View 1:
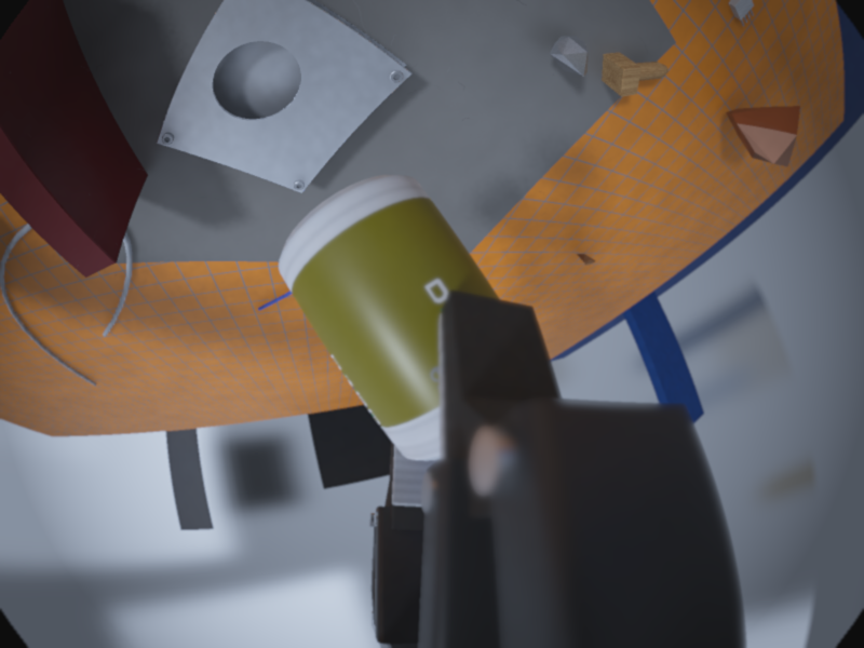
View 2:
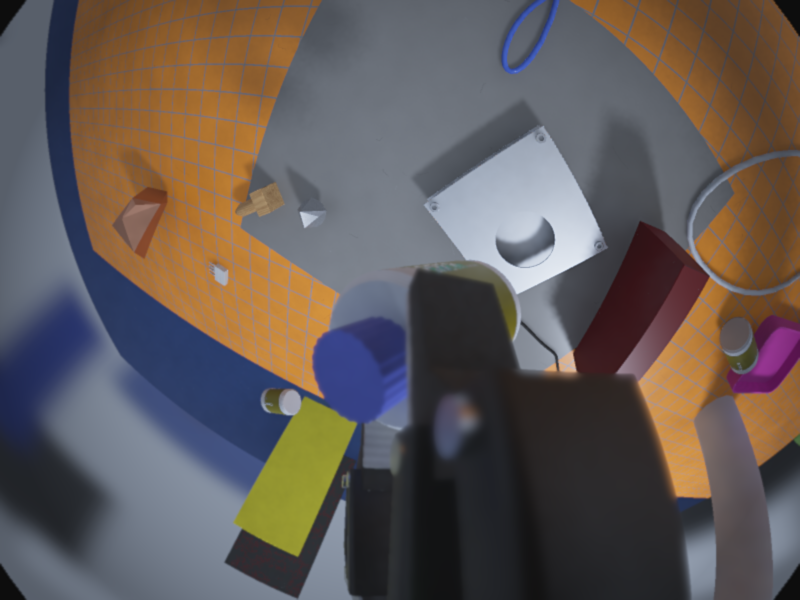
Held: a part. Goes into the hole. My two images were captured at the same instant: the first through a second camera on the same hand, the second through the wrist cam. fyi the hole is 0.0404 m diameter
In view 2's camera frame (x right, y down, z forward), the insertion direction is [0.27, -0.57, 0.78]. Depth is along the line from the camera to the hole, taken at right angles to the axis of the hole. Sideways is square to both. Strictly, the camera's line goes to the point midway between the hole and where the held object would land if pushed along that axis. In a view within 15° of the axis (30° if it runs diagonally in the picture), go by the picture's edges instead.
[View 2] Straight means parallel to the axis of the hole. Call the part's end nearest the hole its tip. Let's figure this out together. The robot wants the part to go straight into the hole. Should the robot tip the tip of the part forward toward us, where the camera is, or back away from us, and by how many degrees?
Forward toward us, 26 degrees.

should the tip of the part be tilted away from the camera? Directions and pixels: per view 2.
no

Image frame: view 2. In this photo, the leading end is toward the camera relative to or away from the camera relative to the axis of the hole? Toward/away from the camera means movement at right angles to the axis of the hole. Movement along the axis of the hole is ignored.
Toward

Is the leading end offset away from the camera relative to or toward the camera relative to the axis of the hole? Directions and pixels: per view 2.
Toward

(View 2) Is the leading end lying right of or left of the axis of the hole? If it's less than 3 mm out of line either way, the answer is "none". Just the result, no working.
Left

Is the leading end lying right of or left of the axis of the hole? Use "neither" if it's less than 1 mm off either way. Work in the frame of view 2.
Left

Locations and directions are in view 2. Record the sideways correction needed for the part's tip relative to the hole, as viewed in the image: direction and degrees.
Left, 14°

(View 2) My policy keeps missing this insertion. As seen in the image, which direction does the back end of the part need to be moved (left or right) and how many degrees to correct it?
Right, 14 degrees

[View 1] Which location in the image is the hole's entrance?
(256, 82)

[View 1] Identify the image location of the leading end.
(346, 224)

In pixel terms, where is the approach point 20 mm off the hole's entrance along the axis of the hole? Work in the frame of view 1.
(249, 101)

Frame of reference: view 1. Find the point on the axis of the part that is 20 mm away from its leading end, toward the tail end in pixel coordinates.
(392, 293)

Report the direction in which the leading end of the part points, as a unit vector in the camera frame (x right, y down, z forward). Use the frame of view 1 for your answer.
[-0.56, -0.83, -0.04]

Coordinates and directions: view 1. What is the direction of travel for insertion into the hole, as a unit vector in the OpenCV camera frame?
[-0.27, -0.89, 0.37]

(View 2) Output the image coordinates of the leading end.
(470, 311)

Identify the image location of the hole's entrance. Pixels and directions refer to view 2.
(525, 240)

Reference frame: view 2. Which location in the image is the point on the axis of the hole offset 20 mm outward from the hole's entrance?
(528, 254)

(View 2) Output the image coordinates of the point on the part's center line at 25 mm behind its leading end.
(441, 328)

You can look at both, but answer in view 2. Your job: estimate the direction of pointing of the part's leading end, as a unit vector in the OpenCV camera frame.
[0.56, -0.16, 0.81]

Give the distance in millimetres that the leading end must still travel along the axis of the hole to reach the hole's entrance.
94.7 mm

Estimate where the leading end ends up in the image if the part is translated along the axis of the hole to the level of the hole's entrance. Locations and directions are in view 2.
(480, 222)

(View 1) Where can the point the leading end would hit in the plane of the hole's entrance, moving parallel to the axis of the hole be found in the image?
(327, 76)
